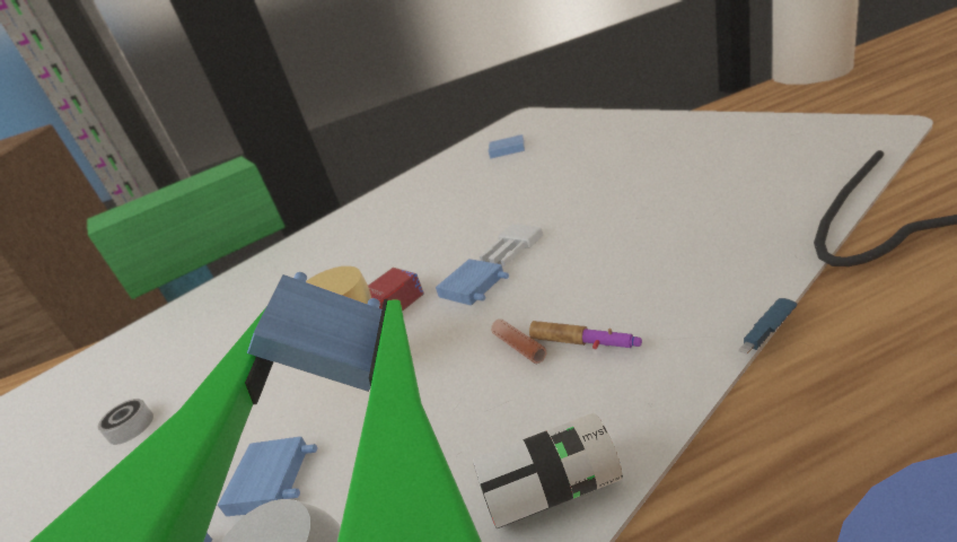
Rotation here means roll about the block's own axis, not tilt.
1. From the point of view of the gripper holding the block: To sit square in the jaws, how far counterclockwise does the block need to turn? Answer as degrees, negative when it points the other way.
28
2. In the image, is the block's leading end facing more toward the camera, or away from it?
away
